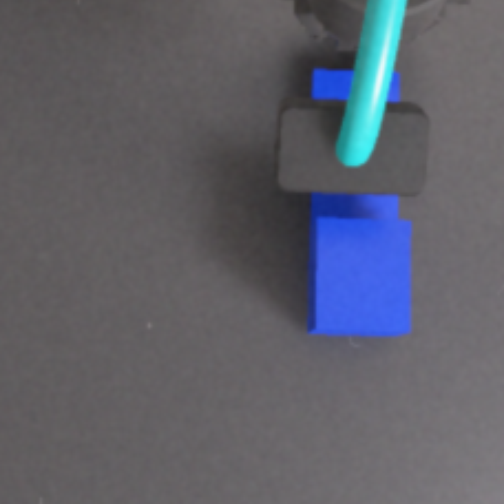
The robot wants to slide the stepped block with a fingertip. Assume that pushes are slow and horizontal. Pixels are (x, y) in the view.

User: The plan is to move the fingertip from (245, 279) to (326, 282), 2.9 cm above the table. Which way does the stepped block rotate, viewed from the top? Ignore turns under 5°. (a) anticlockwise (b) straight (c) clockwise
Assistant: a

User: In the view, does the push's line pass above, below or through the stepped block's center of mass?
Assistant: Below it
